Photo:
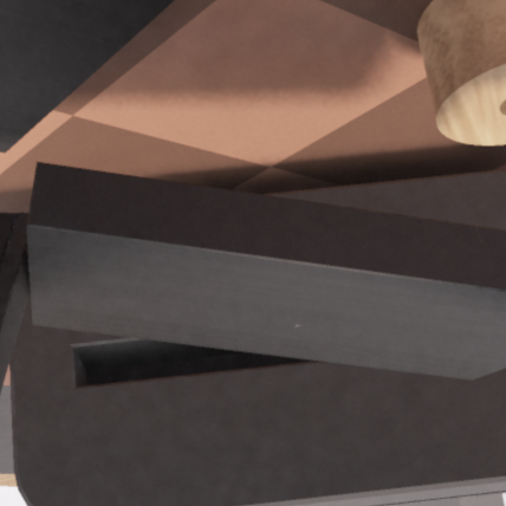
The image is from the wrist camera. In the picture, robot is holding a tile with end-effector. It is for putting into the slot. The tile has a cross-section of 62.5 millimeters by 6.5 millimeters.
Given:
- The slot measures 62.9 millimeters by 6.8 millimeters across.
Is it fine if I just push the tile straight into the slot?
No. Tilt the tile's tail end 9° to the left and 3° toward the top of the picture, pivoting on its leading end. Roll it 11° anticlockwise, as seen from its tail end. Shift the tile 1.5 mm to the right and 4.6 mm toward the top of the picture. Then slide it straight in.
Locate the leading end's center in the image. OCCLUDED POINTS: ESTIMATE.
(260, 330)
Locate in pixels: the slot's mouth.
(261, 346)
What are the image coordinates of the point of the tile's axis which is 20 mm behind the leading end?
(294, 297)
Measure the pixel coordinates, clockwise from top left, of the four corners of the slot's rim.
(72, 346), (442, 307), (449, 345), (75, 386)
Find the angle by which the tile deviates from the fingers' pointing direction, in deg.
68
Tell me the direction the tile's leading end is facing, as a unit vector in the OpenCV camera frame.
[-0.16, 0.28, 0.95]
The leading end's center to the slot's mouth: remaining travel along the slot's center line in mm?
Can't tell exactly when looking along the axis: probably 23 to 40 mm. A side view would settle it.
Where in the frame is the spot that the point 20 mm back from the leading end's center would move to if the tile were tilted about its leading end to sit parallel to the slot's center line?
(267, 287)
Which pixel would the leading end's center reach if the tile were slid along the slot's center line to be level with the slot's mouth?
(252, 373)
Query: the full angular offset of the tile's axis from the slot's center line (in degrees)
10
